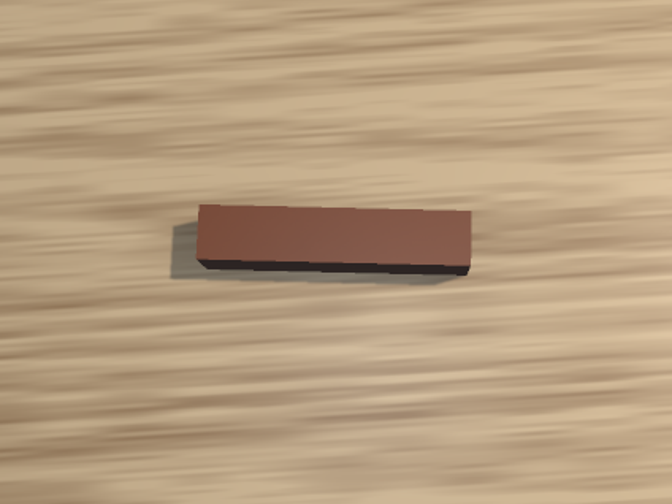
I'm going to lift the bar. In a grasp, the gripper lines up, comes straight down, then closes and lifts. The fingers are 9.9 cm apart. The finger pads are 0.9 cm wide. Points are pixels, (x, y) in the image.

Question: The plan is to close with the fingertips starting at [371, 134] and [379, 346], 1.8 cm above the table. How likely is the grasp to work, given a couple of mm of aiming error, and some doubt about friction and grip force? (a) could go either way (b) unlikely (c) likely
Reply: c
